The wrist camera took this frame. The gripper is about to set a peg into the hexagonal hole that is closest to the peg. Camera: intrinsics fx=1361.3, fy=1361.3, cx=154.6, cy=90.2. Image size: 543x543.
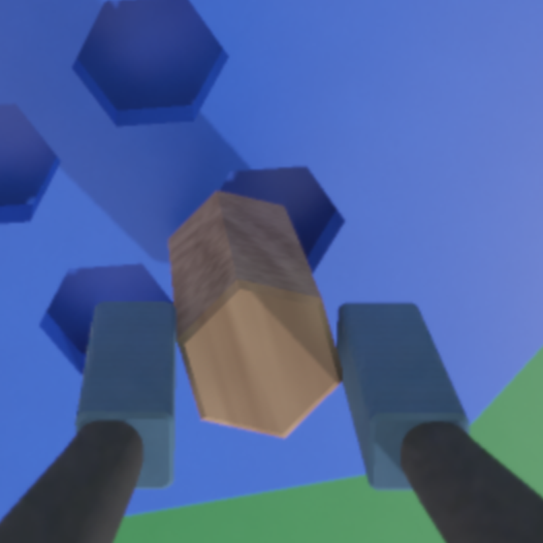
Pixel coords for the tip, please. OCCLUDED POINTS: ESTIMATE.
(235, 253)
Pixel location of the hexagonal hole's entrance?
(271, 226)
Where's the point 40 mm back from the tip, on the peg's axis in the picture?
(260, 357)
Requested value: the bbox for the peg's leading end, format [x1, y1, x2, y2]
[176, 197, 293, 309]
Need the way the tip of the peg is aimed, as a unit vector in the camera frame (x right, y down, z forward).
[-0.01, -0.17, 0.99]
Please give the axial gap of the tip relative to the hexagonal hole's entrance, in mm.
2.1 mm
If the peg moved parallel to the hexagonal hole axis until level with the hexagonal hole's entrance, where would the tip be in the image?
(233, 245)
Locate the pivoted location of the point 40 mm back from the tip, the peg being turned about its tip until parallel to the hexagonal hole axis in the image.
(260, 435)
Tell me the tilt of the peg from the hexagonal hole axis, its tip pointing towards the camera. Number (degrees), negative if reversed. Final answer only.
-13.8
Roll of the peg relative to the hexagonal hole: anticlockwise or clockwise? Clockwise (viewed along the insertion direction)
Clockwise
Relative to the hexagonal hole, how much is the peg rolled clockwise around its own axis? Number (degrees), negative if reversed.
17.9
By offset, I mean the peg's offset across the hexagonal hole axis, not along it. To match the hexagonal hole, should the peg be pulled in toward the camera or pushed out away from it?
Pulled in
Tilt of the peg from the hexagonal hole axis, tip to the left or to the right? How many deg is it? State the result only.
Left, 2.2°
